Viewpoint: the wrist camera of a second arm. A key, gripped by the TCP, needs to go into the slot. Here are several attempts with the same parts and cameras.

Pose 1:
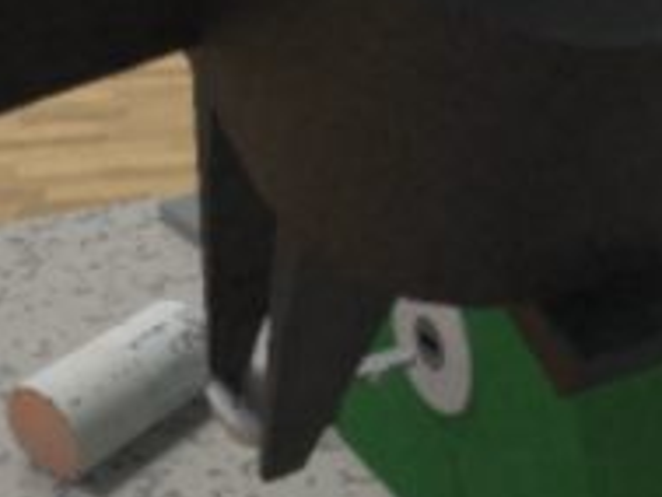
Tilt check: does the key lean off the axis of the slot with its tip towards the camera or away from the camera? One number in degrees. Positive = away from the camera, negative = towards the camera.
0

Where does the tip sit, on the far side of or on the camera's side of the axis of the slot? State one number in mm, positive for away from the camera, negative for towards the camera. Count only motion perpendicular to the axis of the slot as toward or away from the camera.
1

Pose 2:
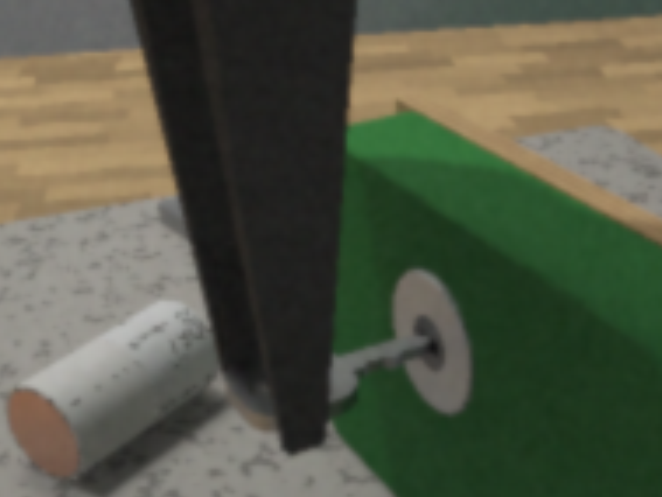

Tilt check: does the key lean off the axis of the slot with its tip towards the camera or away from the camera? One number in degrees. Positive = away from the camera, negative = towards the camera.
0

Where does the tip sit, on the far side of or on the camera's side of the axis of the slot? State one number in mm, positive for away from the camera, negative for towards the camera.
0

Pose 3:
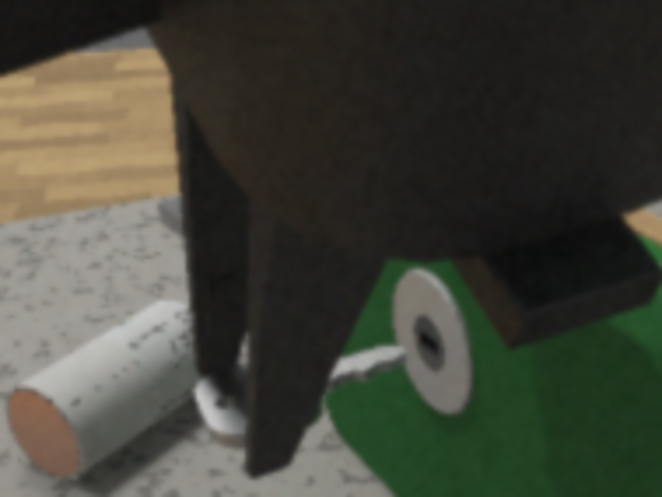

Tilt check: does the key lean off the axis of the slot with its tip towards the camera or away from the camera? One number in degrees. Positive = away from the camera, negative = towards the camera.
-9

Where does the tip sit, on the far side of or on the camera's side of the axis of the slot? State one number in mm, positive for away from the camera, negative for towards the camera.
1

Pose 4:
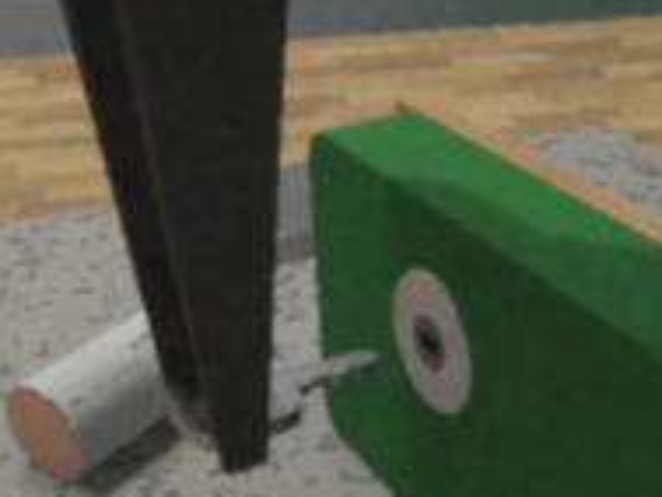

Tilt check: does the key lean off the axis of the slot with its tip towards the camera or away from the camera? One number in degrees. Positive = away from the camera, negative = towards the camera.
0

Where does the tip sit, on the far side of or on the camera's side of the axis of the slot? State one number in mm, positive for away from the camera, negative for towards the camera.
0

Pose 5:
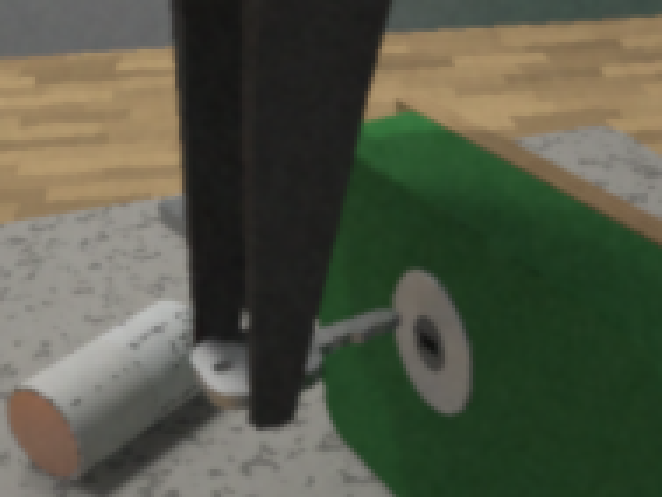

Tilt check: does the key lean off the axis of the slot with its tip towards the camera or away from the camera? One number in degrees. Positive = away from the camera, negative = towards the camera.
-4

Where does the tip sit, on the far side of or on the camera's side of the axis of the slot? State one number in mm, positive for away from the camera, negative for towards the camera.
1

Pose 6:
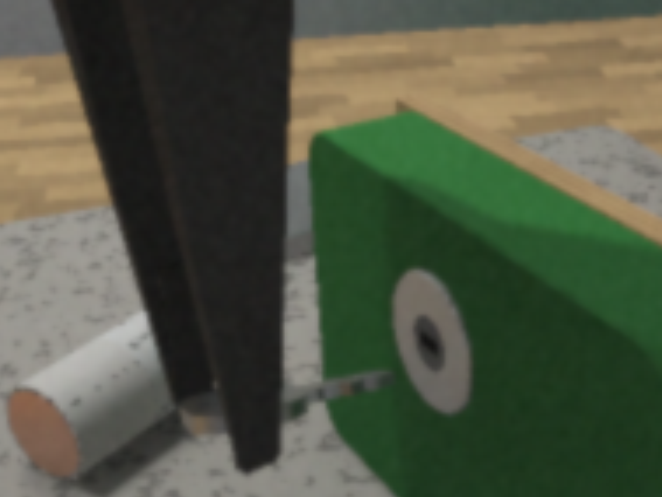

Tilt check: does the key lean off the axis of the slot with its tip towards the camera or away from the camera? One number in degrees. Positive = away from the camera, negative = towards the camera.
-6

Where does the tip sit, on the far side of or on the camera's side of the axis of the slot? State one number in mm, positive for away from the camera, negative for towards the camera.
2

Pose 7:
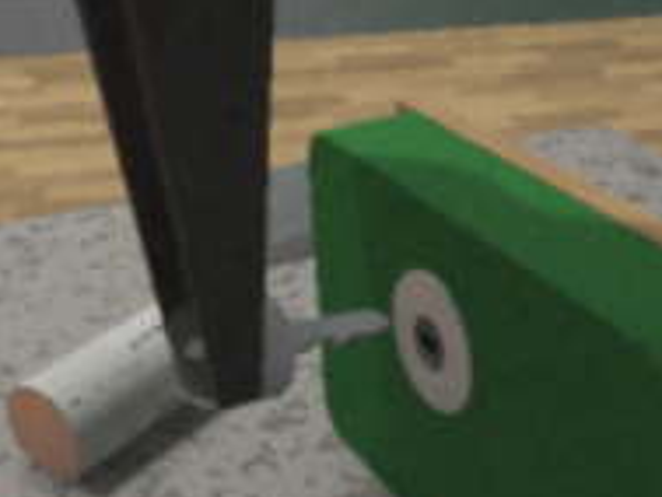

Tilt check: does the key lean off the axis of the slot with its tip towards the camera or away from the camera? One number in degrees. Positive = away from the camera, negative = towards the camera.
-12

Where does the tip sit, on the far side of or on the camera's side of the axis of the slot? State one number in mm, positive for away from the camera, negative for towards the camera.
-4

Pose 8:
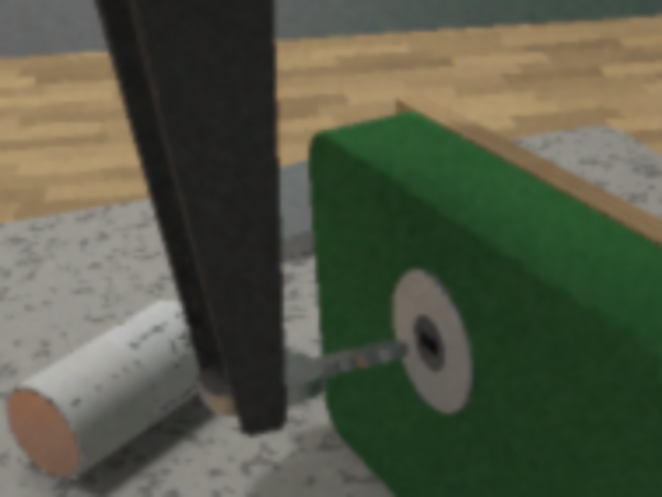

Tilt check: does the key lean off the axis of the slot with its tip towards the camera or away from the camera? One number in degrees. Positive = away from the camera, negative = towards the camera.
-5

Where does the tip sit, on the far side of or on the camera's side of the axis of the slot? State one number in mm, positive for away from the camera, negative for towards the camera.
2
